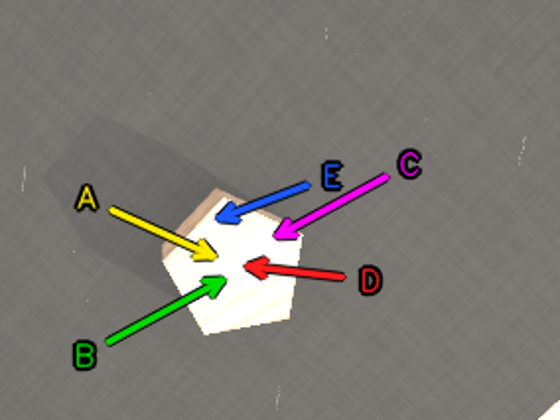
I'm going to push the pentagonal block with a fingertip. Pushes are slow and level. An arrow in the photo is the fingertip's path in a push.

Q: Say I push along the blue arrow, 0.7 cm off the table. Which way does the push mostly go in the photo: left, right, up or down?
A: left

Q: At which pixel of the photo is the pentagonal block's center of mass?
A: (231, 261)

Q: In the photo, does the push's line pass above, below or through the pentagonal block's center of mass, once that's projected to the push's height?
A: Above it

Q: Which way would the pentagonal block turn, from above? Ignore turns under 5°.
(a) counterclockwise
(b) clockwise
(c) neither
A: a
